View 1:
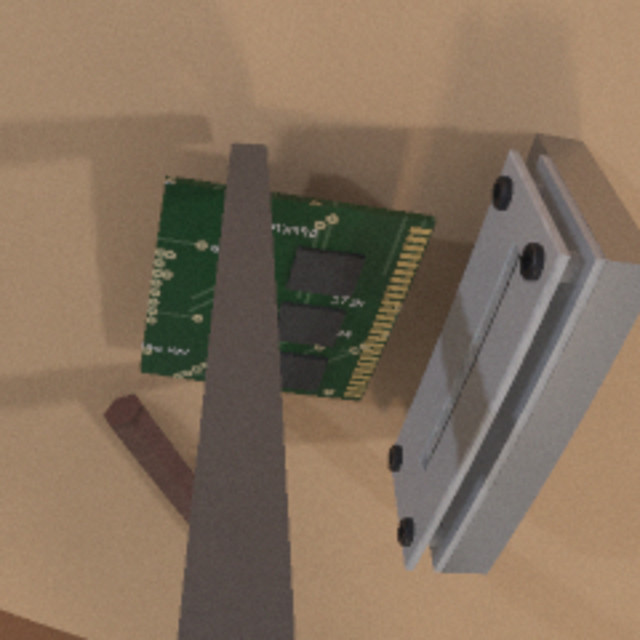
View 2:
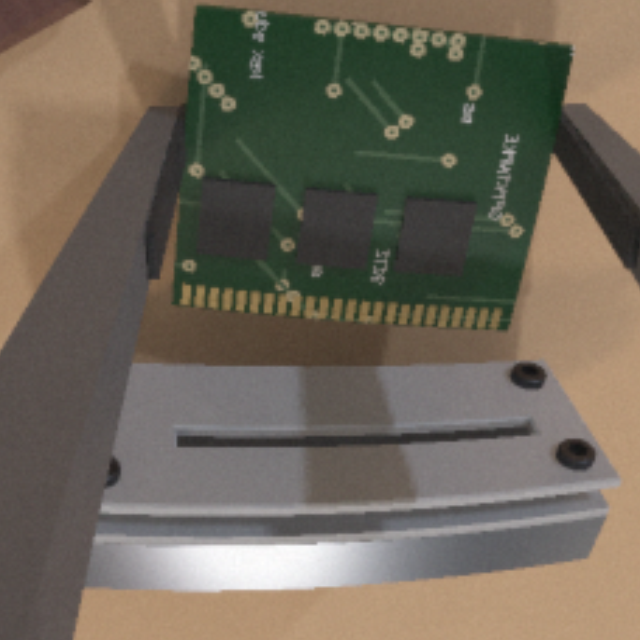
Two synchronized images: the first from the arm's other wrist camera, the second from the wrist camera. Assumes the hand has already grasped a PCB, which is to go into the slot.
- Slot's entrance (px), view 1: [465, 370]
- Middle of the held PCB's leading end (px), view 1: [395, 318]
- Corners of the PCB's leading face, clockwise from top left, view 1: [434, 218], [436, 224], [361, 399], [361, 393]
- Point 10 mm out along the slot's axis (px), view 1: [411, 364]
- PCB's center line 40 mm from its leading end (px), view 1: [180, 289]
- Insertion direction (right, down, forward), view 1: [0.98, 0.17, 0.07]
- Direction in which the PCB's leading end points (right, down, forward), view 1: [0.99, 0.16, 0.07]
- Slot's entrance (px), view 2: [364, 434]
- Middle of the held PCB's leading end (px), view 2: [343, 319]
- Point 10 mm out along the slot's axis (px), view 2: [376, 380]
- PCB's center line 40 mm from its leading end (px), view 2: [384, 65]
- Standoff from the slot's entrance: 11 mm
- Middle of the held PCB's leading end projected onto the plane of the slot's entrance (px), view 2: [332, 374]
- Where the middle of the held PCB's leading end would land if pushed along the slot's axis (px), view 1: [448, 325]

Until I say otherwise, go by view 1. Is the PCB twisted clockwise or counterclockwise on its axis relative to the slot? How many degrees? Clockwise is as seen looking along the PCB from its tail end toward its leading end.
Clockwise, 8.2°

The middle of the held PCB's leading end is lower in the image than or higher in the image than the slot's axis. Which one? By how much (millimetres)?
Higher, 8 mm

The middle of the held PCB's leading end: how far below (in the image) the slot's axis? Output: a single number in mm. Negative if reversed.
-8

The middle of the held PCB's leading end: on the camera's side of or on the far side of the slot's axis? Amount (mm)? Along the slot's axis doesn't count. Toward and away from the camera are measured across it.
Far side, 12 mm

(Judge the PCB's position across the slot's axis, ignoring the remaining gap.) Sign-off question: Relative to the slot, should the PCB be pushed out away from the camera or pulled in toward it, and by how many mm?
In toward the camera, 12 mm
